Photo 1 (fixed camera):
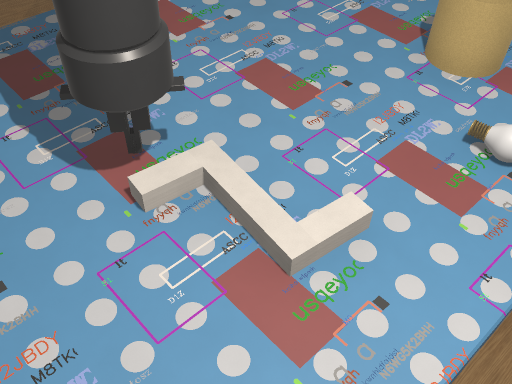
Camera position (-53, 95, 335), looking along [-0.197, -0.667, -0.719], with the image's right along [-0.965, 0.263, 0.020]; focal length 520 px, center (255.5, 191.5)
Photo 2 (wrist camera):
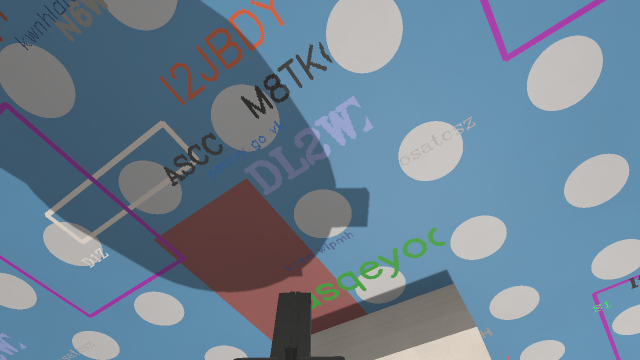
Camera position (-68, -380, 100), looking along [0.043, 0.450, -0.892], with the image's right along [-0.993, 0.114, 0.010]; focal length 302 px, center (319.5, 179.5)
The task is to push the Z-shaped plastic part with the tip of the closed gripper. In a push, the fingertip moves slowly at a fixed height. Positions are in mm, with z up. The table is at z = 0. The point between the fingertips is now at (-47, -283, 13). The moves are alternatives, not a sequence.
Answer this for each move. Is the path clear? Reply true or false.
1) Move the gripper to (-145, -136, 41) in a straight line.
false
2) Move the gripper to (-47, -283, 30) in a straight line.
true
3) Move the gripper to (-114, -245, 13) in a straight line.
false
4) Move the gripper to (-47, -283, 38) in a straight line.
true
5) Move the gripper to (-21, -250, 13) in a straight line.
true
